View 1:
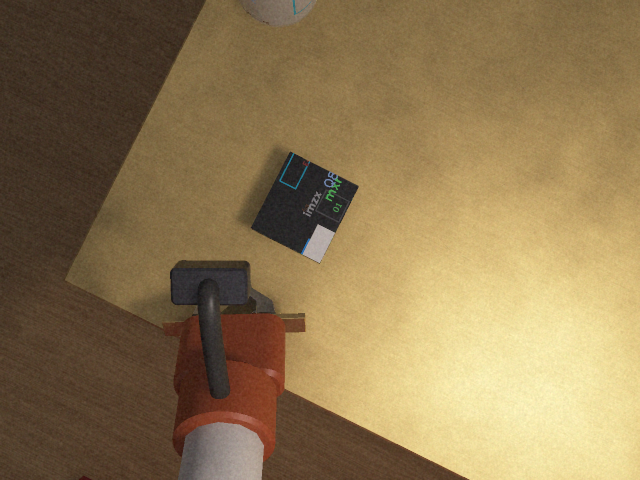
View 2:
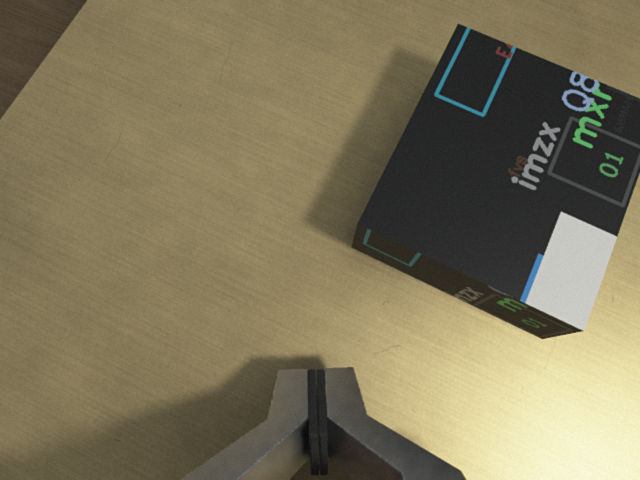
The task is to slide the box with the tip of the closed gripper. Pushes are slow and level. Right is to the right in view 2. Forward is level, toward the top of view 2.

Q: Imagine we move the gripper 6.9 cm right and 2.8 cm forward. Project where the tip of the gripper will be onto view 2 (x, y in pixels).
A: [547, 291]

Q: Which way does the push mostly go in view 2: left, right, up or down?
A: right

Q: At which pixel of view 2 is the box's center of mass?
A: [500, 180]

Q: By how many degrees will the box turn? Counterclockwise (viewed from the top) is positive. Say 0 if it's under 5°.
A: 24
